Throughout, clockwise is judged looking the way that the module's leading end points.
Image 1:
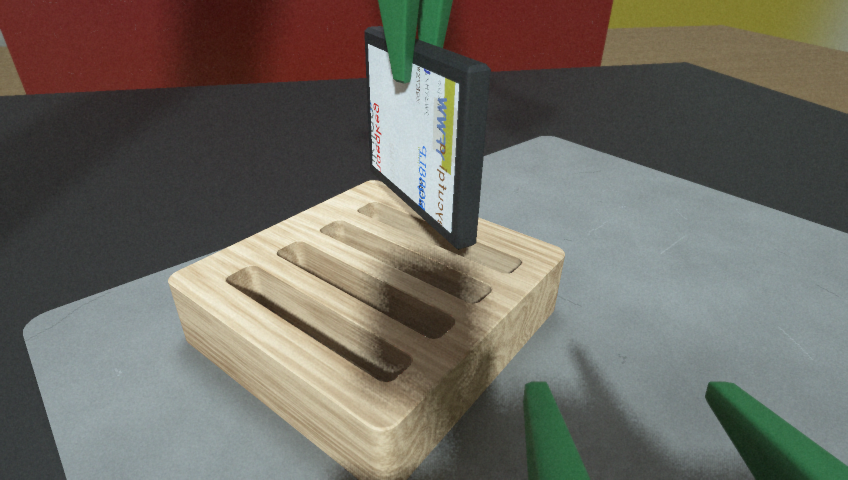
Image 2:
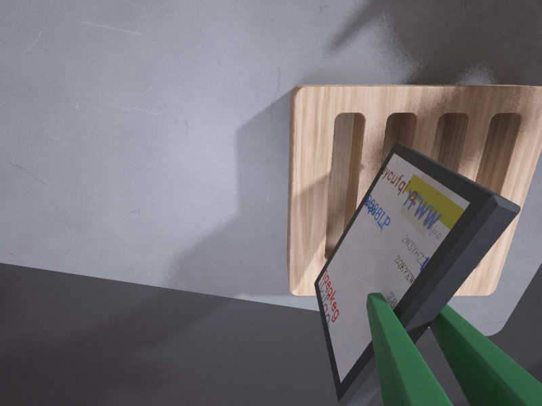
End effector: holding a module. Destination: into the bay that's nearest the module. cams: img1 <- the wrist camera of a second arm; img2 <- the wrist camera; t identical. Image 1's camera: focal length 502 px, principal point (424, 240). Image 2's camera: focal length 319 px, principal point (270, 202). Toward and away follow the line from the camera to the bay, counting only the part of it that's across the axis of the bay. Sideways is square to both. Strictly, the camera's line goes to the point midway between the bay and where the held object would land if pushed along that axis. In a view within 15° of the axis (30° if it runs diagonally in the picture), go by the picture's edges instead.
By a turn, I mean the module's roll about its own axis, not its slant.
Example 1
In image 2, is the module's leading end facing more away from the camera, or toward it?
away
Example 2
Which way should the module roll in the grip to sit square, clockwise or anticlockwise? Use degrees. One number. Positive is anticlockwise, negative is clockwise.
+23
